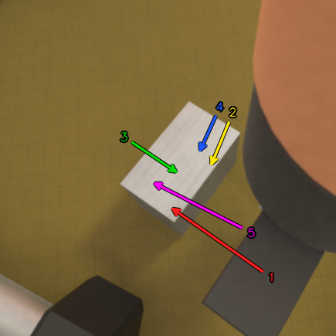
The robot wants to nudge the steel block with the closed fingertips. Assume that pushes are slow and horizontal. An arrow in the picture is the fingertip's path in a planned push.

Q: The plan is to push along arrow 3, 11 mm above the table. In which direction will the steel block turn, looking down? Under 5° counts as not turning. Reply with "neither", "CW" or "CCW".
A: neither

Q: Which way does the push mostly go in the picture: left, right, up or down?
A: right

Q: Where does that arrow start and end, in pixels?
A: From (132, 142) to (175, 171)
